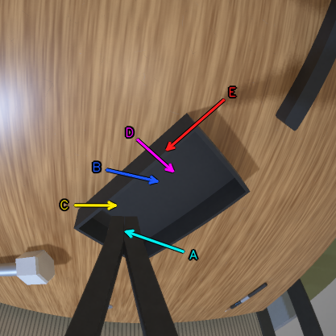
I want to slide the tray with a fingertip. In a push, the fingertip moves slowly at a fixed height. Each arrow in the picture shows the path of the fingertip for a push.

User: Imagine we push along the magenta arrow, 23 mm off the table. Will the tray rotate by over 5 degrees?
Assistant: Yes
